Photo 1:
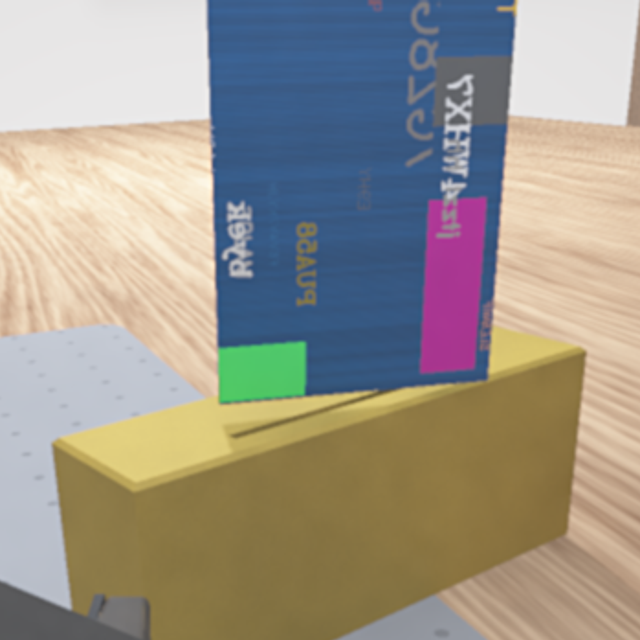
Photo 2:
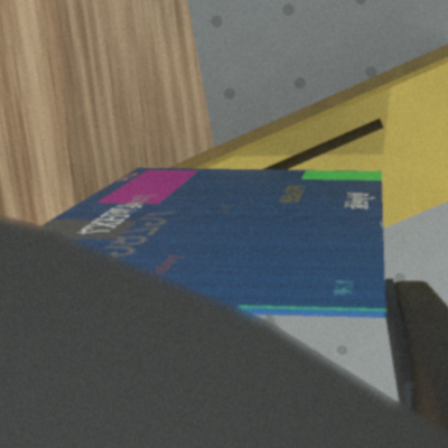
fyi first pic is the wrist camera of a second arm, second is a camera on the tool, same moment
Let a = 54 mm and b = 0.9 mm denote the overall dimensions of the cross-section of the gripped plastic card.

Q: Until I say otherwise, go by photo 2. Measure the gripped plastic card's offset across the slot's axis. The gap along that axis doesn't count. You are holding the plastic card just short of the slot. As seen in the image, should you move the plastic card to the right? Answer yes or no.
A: Yes
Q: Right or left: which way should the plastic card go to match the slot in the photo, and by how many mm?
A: Right, 1.6 mm
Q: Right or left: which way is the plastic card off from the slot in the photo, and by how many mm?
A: Left, 1.6 mm
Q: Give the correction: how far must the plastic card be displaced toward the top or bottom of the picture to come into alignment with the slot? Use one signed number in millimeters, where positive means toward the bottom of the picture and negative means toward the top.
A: +0.7 mm
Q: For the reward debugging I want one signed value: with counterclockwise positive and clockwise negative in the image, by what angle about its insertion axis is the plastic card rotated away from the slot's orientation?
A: -24°
